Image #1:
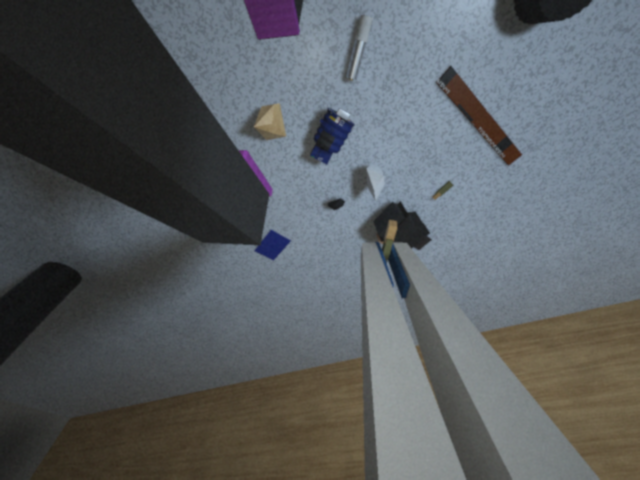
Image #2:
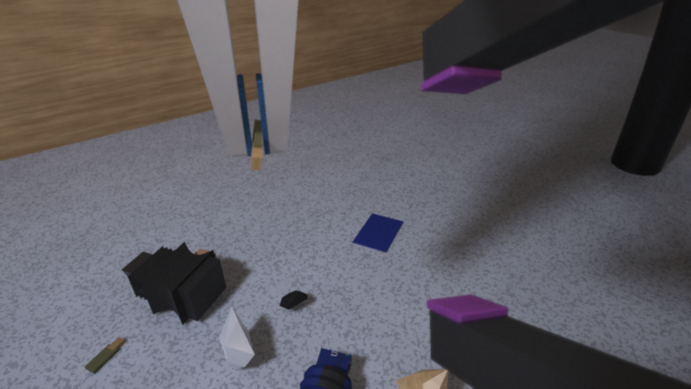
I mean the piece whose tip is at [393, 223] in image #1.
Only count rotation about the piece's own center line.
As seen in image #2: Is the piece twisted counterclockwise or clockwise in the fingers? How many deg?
12° clockwise
